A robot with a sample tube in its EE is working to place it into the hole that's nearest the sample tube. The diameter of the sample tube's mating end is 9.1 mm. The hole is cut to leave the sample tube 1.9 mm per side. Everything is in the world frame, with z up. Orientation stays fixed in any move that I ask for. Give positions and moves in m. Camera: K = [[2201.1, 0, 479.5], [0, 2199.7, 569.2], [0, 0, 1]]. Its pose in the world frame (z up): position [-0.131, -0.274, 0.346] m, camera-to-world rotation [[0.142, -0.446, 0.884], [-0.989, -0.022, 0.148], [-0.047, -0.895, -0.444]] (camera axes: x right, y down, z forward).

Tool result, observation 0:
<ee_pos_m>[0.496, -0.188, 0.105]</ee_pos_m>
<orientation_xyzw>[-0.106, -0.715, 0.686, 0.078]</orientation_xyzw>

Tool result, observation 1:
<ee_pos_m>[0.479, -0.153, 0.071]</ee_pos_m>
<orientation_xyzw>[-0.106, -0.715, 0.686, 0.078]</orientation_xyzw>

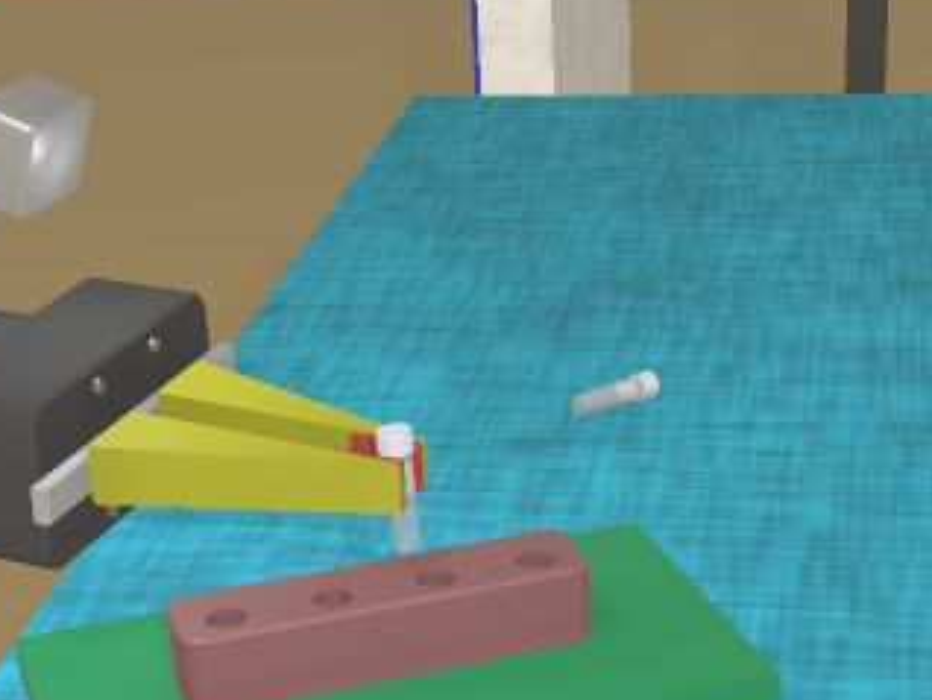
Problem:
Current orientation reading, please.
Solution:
[-0.106, -0.715, 0.686, 0.078]

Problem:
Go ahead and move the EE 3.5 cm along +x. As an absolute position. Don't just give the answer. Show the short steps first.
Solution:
Now at [0.479, -0.153, 0.071]
Move by [0.035, 0.000, 0.000]
x: 0.479 + 0.035 = 0.514
y: -0.153 + 0.000 = -0.153
z: 0.071 + 0.000 = 0.071
=> [0.514, -0.153, 0.071]

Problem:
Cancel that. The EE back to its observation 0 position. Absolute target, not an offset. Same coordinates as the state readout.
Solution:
[0.496, -0.188, 0.105]
